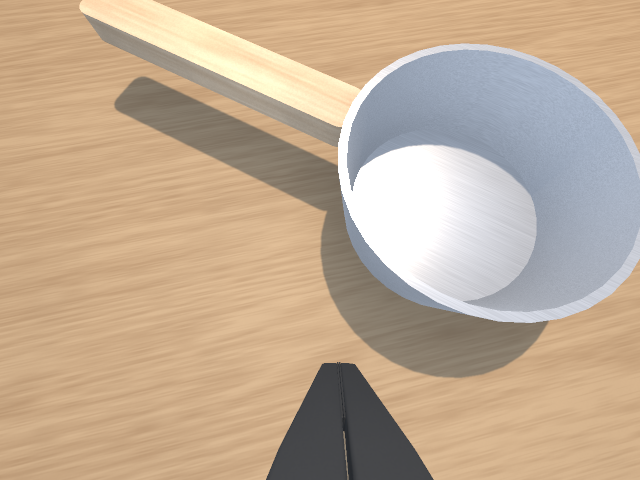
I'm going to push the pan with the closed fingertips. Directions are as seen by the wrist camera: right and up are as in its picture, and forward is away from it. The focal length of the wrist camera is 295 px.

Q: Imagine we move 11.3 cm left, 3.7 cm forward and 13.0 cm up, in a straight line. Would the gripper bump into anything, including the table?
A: No
